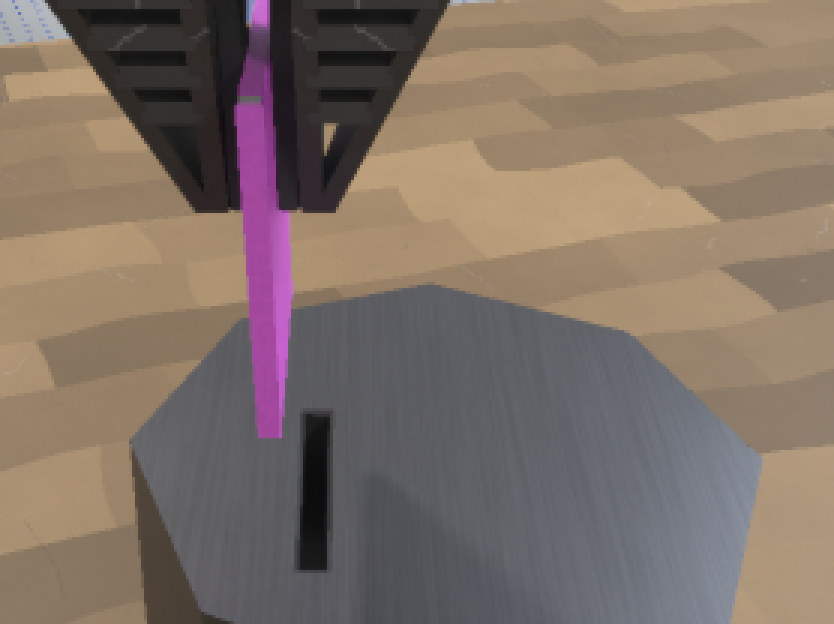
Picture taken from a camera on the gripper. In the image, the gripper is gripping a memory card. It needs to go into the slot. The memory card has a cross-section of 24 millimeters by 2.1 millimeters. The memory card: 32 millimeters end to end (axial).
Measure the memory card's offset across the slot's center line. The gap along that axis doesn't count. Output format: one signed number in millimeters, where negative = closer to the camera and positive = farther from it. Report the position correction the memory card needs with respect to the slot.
-1.5
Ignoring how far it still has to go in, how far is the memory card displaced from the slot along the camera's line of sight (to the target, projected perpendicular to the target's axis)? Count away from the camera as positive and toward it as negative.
+1.5 mm
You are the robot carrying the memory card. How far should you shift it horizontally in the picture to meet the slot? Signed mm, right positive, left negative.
+4.1 mm
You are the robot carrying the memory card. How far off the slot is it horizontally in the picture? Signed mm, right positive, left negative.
-4.1 mm
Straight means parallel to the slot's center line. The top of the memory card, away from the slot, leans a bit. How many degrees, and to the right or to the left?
2.7° to the left
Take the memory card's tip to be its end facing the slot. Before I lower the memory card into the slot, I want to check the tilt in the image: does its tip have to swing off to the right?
No
